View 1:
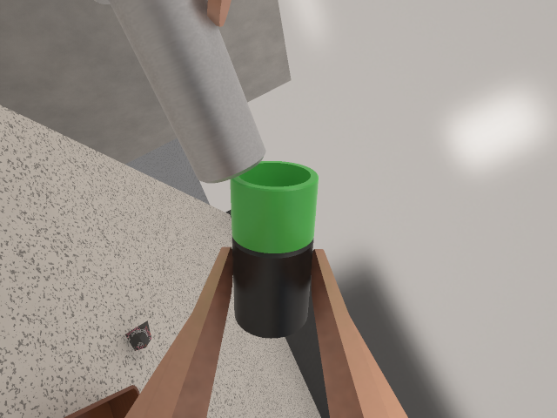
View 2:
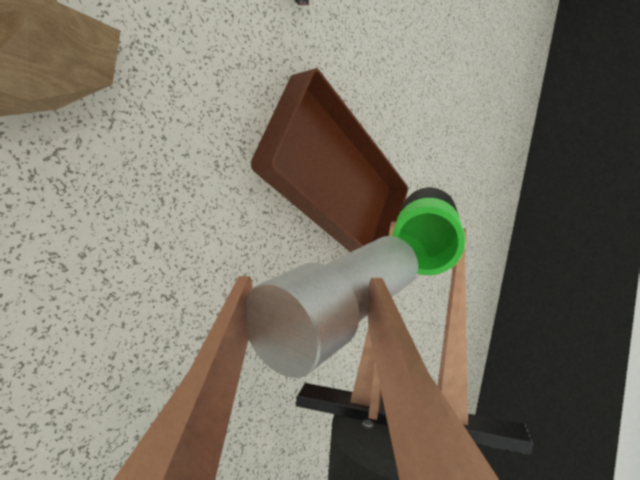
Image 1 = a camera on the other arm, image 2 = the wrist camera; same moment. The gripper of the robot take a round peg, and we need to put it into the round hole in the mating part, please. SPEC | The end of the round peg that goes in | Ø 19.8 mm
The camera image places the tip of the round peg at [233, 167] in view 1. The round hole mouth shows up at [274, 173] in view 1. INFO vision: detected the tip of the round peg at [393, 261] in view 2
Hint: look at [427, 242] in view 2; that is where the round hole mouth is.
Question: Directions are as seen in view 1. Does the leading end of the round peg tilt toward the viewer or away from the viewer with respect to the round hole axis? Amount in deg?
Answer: Away, 1 degree
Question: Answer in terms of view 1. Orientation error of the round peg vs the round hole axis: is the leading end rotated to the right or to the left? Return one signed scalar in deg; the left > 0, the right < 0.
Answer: -21
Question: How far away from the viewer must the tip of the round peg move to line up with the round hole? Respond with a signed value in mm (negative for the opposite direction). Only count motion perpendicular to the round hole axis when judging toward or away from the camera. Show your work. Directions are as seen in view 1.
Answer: View 1: leading end at [233, 167], round hole at [274, 173]
View 2: leading end at [393, 261], round hole at [427, 242]
Let g be the gap along the axis, d the offset away from view 1's camera, and s the offset to the right in view 1
s ≈ -11.6 mm
In view 1 it looks 1.4 mm out along the axis: 0.95 g + 0.33 d + 0.02 s = 1.4
In view 2 it looks 7.6 mm out along the axis: 0.26 g - 0.97 d + 0.01 s = 7.6
Solving: g = 4.1 mm, d = -6.9 mm
Answer: 6.9
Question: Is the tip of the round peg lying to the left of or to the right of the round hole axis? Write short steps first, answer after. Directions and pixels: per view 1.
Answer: Leading end at [233, 167], round hole at [274, 173]
Gap along the axis ≈ 4.1 mm
Pushed straight in, it lands at [233, 181]
Its miss has a component of 40.8 px to the left
Scale that way ≈ 3.51 px/mm
Offset = 40.8 / 3.51 = 11.6 mm
Answer: Left
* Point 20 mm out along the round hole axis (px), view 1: [276, 103]
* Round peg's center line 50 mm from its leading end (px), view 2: [310, 311]
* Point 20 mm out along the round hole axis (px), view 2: [426, 258]
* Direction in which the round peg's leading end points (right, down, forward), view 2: [0.59, -0.24, 0.77]
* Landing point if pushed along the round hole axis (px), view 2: [394, 258]
